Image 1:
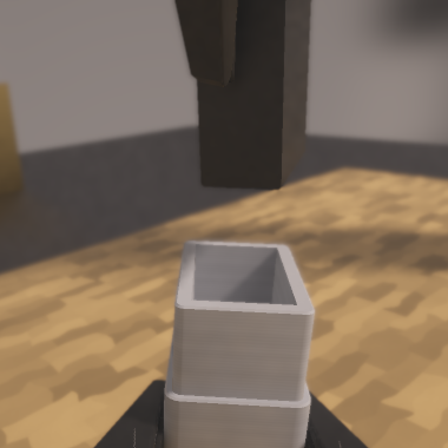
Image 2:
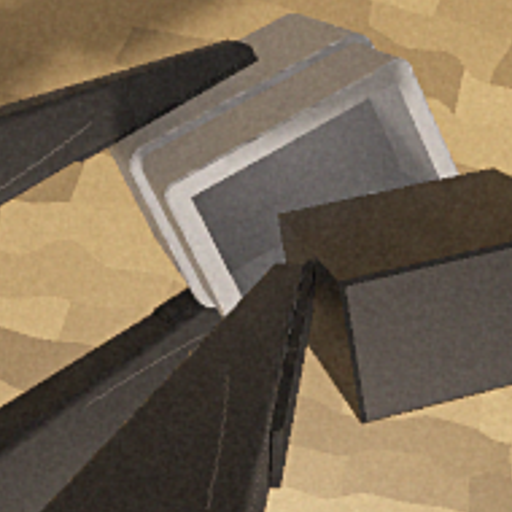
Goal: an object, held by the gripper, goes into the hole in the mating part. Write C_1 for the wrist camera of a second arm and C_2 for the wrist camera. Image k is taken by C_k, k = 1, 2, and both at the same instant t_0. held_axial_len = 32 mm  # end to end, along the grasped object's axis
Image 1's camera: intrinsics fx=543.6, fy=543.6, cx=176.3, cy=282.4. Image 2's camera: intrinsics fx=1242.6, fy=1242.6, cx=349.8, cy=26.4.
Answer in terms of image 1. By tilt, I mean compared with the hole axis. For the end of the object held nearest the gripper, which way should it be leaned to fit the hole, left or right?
right
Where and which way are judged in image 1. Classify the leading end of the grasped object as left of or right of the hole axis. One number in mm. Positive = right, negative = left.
2.0
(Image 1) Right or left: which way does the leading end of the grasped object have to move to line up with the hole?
Left
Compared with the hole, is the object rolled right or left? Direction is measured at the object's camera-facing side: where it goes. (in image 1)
Left
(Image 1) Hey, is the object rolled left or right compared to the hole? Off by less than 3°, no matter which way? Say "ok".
Left
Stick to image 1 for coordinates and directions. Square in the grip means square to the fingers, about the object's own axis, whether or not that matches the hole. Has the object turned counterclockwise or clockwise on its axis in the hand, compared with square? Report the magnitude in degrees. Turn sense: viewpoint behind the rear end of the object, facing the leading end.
13° counterclockwise
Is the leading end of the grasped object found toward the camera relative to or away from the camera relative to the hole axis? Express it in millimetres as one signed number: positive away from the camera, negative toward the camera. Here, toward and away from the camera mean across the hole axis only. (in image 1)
1.8
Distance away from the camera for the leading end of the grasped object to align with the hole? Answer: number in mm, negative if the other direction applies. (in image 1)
-1.8
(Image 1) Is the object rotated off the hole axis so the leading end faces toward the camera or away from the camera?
Away
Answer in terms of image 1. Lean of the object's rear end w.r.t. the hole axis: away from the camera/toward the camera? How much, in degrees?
4° toward
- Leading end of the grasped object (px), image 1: [257, 169]
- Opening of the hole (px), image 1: [239, 270]
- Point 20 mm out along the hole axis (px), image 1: [246, 175]
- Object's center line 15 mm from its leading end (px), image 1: [257, 90]
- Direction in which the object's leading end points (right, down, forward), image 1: [0.06, 0.90, 0.43]
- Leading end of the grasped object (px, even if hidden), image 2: [395, 246]
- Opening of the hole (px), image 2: [324, 198]
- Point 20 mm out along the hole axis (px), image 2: [375, 236]
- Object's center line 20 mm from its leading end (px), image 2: [446, 288]
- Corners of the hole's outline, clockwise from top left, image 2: [190, 197], [396, 82], [449, 199], [251, 316]
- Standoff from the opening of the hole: 21.0 mm
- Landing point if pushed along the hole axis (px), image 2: [340, 205]
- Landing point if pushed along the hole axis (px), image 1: [249, 268]
